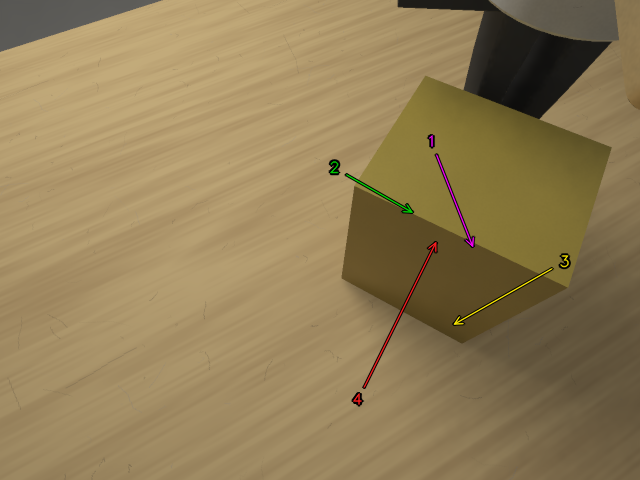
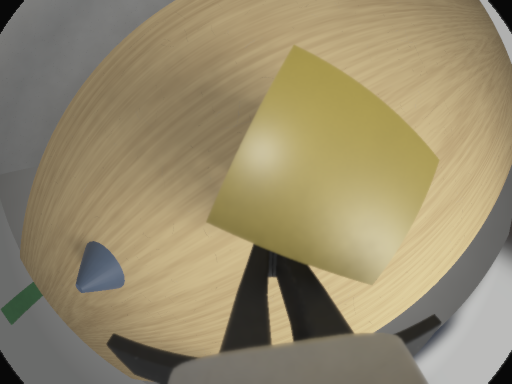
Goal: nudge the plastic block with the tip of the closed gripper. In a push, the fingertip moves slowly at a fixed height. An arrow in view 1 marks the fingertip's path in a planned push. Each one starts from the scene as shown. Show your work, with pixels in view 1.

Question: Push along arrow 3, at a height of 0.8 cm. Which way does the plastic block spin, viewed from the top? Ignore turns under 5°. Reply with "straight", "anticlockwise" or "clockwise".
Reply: Center of mass: (446, 227)
Path: (552, 268) to (454, 324)
Looking along the push, its line passes 3.7 cm left of the center of mass.
Pushing on the left turns it clockwise.
Answer: clockwise

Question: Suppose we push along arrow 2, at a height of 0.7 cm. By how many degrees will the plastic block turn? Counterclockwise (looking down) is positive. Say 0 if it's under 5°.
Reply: Center of mass: (446, 227)
Path: (346, 174) to (411, 212)
Looking along the push, its line passes 2.3 cm left of the center of mass.
Pushing on the left turns it clockwise.
Answer: -28
